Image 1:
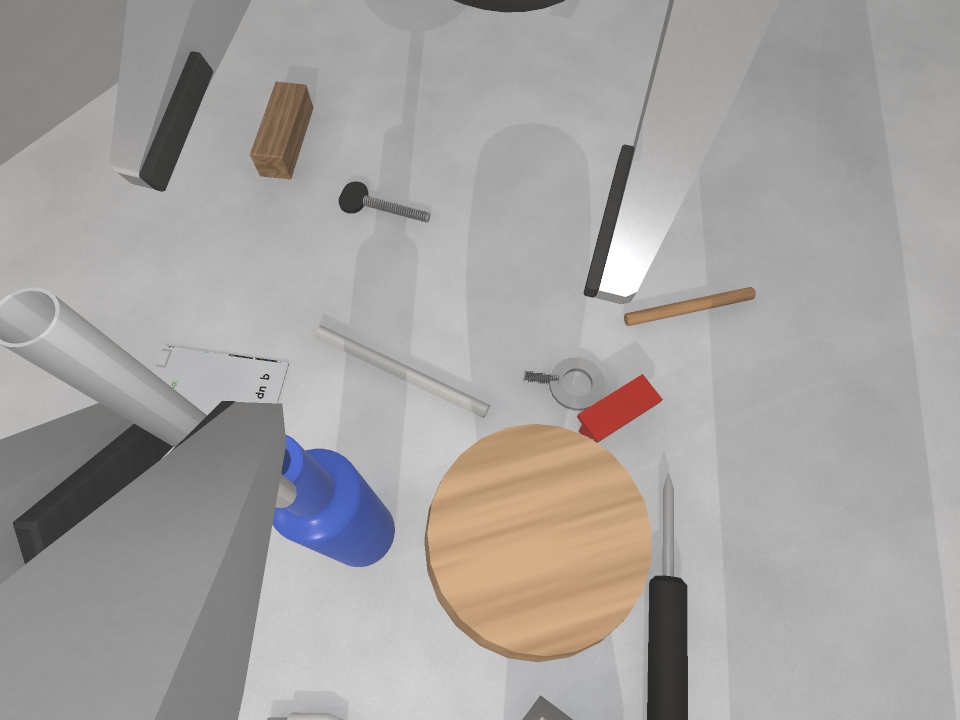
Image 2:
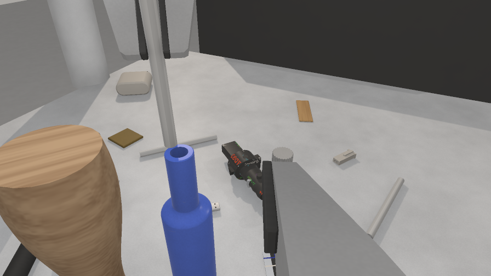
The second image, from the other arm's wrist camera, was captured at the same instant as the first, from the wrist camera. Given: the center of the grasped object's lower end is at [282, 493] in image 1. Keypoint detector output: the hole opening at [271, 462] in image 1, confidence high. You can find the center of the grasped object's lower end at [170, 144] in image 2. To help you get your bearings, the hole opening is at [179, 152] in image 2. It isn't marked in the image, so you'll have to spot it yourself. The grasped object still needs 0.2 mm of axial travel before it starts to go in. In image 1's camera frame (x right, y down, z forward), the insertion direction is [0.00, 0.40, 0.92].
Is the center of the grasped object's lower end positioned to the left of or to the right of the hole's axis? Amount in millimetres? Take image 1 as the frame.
3.2 mm right
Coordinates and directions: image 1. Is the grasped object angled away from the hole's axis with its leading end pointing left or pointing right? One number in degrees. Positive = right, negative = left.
-0.7
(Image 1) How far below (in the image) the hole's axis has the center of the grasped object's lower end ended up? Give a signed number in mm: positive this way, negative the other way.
6.7
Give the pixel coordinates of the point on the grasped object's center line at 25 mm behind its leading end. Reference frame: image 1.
[240, 464]
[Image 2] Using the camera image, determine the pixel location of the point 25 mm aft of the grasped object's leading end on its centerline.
[162, 94]
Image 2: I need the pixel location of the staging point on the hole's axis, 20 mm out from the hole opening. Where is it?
[173, 112]
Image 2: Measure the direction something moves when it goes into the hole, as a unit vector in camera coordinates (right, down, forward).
[-0.01, 0.83, 0.55]
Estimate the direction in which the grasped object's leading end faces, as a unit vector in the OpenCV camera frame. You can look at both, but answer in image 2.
[0.00, 0.83, 0.55]
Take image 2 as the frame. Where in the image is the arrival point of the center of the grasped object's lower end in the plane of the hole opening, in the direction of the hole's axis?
[170, 144]
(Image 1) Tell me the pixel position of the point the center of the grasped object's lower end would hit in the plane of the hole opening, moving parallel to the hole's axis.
[282, 493]
